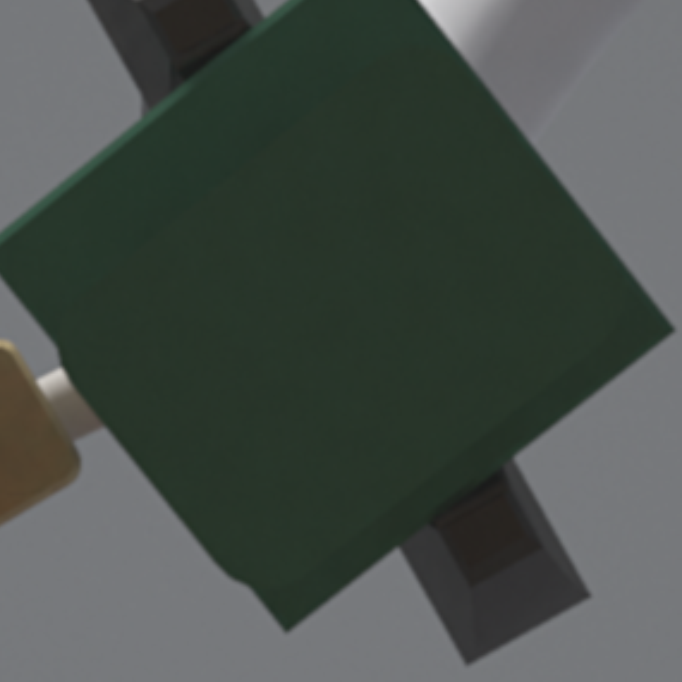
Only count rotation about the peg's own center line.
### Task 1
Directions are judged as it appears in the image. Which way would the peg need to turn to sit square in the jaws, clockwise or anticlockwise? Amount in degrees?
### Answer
clockwise, 9 degrees
